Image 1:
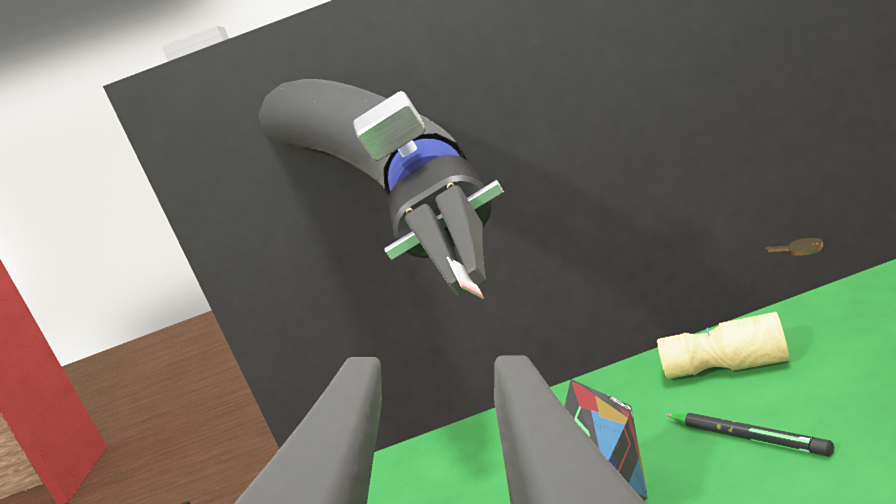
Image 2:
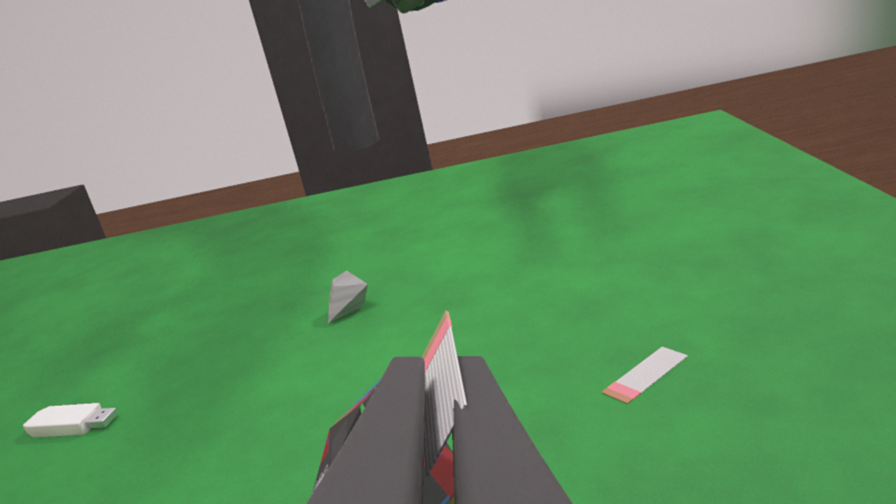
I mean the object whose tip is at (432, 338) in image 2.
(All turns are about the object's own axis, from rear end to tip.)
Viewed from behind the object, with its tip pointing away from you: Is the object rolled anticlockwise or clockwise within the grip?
clockwise

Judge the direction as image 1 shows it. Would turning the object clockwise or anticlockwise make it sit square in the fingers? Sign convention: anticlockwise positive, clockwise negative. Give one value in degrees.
-27

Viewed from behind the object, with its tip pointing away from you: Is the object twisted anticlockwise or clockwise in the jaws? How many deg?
27° clockwise
